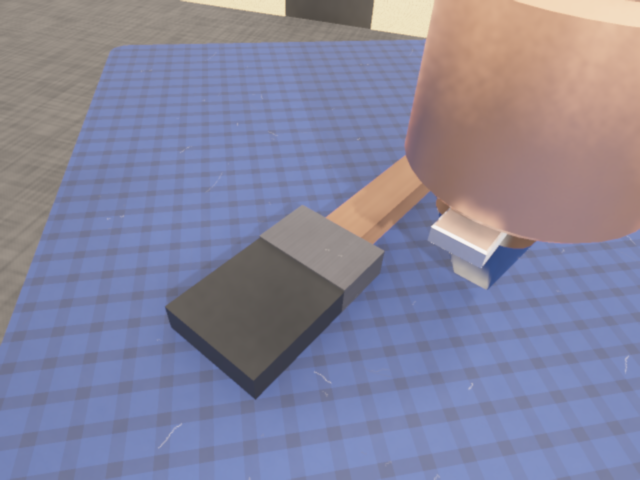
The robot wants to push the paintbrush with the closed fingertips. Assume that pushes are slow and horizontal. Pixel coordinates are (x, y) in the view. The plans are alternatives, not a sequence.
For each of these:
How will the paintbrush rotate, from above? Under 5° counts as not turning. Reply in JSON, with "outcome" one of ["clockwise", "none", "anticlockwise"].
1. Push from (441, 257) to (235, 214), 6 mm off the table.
{"outcome": "anticlockwise"}
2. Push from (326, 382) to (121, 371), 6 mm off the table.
{"outcome": "clockwise"}
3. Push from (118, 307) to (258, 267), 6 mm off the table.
{"outcome": "anticlockwise"}
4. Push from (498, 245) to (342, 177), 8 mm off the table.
{"outcome": "anticlockwise"}
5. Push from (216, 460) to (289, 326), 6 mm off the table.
{"outcome": "none"}
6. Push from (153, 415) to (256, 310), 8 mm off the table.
{"outcome": "none"}
